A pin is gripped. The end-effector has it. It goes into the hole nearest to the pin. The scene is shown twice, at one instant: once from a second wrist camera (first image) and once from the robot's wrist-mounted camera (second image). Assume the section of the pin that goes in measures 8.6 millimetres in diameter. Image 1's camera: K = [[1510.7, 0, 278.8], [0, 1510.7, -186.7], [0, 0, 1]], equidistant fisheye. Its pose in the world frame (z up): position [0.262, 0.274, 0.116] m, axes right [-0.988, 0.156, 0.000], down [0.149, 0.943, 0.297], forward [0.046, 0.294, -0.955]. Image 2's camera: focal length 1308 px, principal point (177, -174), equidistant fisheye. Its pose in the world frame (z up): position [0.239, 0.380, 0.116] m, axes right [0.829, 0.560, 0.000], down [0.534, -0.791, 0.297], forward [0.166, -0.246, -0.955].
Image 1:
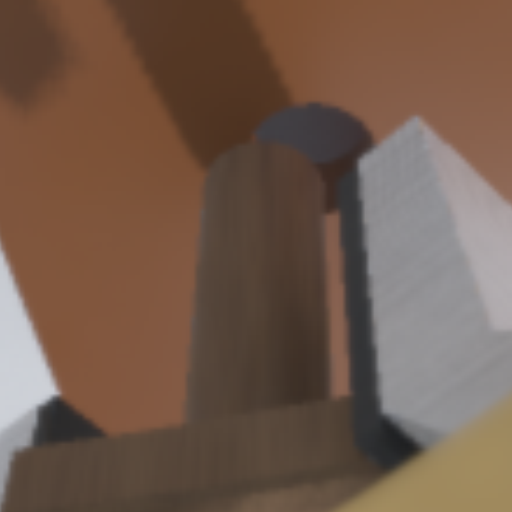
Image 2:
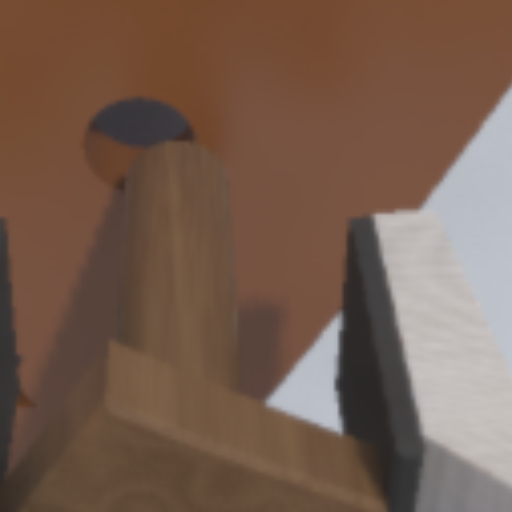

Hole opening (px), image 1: (312, 161)
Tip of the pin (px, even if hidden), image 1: (263, 187)
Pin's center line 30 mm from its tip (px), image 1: (258, 466)
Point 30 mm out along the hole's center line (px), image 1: (322, 427)
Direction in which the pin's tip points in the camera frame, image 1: [0.00, -0.30, 0.95]
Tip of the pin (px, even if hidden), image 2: (177, 179)
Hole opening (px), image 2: (139, 146)
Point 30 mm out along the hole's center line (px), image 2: (128, 379)
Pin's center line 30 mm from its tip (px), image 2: (177, 424)
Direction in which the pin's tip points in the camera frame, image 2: [0.00, -0.30, 0.95]
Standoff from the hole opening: 2 mm
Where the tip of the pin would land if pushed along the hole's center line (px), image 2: (177, 164)
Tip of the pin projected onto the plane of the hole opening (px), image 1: (263, 170)
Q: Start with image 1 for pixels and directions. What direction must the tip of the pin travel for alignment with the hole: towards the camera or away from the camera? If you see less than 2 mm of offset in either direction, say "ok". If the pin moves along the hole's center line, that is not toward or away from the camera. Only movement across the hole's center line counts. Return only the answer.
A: ok
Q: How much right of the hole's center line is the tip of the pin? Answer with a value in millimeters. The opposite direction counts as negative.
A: -4
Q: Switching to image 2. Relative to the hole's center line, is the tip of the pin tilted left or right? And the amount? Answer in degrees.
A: 0°
